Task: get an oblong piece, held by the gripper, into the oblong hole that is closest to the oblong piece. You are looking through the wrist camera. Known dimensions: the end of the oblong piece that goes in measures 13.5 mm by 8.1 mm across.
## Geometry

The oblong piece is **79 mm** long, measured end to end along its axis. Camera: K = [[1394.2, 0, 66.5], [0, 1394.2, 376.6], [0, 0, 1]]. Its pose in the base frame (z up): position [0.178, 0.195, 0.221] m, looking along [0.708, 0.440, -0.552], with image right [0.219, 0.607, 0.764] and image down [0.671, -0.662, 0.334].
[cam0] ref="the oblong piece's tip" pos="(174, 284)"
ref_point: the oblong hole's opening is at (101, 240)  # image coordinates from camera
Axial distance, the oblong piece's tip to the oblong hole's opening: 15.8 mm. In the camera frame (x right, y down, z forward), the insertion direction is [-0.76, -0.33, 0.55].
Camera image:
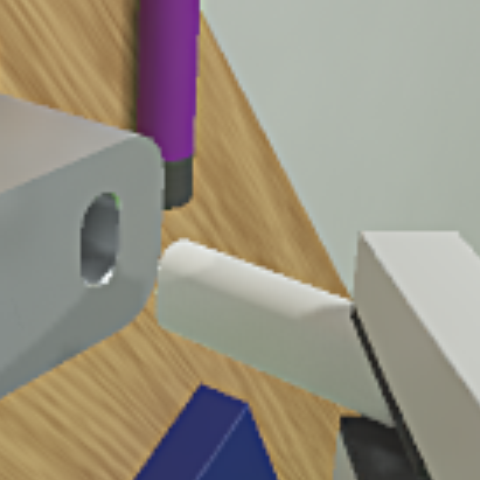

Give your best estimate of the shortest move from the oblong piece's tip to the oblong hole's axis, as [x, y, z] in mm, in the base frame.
[0.1, 3.1, 0.0]
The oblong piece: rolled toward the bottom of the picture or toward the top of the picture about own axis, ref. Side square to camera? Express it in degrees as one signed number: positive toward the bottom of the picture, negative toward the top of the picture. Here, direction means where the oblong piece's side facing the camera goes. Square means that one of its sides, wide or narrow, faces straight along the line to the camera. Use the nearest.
31
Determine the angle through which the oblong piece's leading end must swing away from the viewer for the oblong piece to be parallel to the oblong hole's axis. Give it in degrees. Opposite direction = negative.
-6
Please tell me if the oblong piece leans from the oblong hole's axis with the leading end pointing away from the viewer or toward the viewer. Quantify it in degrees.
6° away
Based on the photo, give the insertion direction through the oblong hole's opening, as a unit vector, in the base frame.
[0.00, 0.00, -1.00]
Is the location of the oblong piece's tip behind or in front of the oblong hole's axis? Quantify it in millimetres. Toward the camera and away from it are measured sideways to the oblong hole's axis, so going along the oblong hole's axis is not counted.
2.0 mm in front
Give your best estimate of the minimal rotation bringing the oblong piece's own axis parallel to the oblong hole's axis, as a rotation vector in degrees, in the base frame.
[-5, 4, 0]
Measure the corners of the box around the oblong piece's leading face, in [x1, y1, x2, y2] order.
[154, 239, 194, 328]
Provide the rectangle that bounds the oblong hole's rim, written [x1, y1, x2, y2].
[81, 194, 120, 284]
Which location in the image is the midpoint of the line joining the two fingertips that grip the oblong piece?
(391, 366)
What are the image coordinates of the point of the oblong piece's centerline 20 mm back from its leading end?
(287, 329)
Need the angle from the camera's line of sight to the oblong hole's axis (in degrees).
56
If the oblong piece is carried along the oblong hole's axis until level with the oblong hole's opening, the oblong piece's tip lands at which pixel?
(88, 252)
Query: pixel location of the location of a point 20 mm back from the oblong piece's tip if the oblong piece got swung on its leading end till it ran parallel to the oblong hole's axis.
(296, 329)
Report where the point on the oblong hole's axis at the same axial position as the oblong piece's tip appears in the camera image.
(187, 271)
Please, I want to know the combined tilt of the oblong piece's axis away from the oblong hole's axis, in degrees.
6
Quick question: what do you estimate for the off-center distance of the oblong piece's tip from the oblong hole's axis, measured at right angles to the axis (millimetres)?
3.1
